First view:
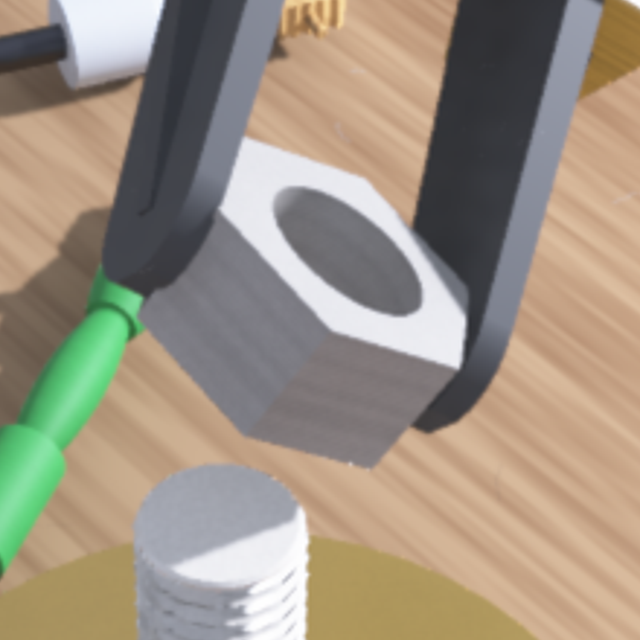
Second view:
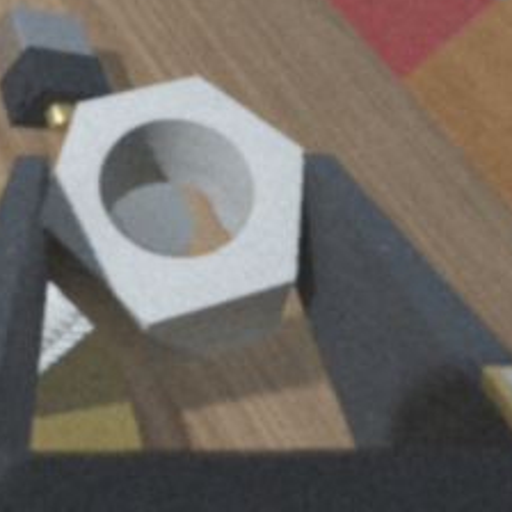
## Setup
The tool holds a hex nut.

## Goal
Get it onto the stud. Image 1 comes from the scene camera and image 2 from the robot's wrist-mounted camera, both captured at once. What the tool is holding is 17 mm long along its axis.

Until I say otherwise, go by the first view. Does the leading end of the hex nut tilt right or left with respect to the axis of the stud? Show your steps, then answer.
Leading end at (264, 355)
10 mm back along its center line: (313, 294)
If it were straight, that would be at (264, 290)
The difference has a component of 48.9 px right
At about 8.9 px/mm, that's 48.9 / 8.9 = 5.5 mm
Its tail end leans asin(5.5 / 10) = 33° that way, so its leading end points left
Answer: left
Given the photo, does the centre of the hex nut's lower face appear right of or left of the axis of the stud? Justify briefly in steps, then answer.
Leading end at (264, 355), stud at (220, 521)
Gap along the axis ≈ 10.4 mm
Pushed straight on, it lands at (263, 419)
Its miss has a component of 43.4 px right
Scale that way ≈ 8.68 px/mm
Offset = 43.4 / 8.68 = 5.0 mm
Answer: right
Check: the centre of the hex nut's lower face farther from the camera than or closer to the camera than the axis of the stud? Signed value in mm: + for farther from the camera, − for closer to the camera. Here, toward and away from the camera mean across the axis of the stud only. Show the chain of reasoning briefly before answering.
The first view: leading end at (264, 355), stud at (220, 521)
The second view: leading end at (169, 245), stud at (150, 202)
Let g be the gap along the axis, d the offset away from the first view's camera, and s the offset to the right in the first view
s ≈ 5.0 mm
In the first view it looks 19.0 mm out along the axis: 0.68 g + 0.73 d - 0.01 s = 19.0
In the second view it looks -1.9 mm out along the axis: 0.78 g - 0.49 d - 0.39 s = -1.9
Solving: g = 10.4 mm, d = 16.4 mm
Answer: 16.4
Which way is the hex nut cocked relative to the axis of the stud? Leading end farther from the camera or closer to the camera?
closer
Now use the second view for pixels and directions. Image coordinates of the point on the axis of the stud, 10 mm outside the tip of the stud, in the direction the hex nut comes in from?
(185, 170)
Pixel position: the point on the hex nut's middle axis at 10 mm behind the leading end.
(173, 210)
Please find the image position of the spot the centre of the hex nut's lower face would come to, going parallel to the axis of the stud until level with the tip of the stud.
(129, 279)
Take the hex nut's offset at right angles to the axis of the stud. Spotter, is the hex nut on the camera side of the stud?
Yes
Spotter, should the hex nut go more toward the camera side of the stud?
No
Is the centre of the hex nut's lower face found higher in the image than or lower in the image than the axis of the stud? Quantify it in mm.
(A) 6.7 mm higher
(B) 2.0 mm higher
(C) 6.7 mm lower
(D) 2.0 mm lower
C
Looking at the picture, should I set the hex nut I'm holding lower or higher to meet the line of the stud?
higher
